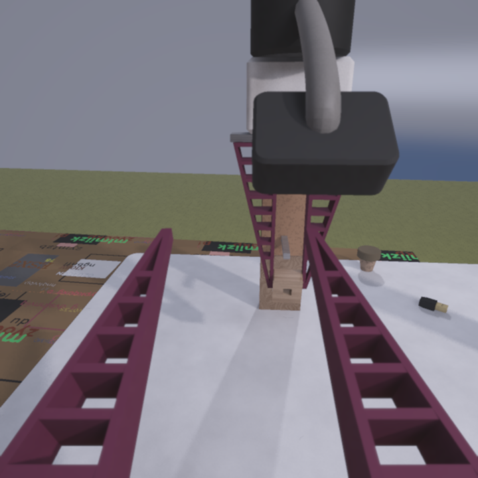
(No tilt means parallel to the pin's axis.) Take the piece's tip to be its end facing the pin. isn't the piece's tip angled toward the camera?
yes

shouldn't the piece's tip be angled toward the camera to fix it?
no

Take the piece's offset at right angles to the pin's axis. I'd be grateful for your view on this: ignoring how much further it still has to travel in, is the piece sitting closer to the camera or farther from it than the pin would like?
farther

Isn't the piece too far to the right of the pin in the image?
No
